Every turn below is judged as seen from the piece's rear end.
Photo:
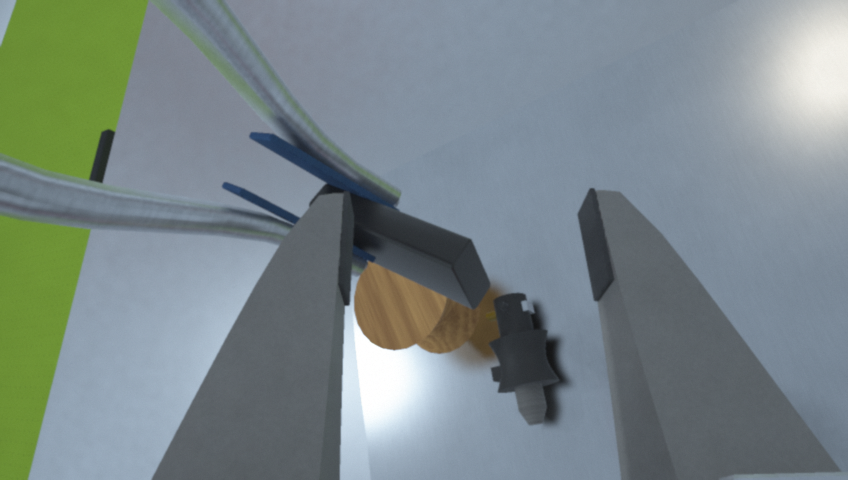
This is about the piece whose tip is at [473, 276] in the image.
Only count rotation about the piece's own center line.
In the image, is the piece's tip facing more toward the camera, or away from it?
toward
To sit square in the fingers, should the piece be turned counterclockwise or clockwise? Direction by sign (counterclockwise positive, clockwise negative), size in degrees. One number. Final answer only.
-17
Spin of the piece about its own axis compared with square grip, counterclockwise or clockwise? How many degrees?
counterclockwise, 17 degrees
